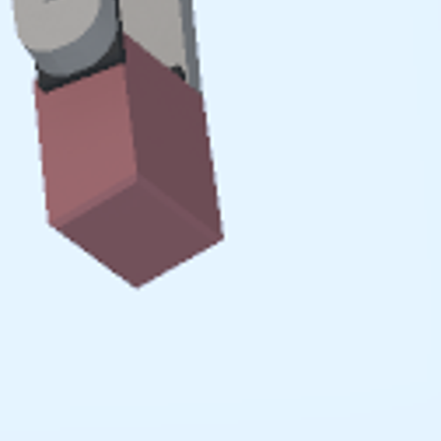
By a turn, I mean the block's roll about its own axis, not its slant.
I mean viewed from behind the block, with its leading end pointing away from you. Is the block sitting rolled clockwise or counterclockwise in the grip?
Clockwise
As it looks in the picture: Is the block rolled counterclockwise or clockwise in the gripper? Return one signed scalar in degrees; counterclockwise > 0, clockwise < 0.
+14
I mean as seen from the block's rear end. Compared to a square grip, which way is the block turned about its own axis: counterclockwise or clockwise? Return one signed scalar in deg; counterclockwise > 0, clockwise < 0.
-14
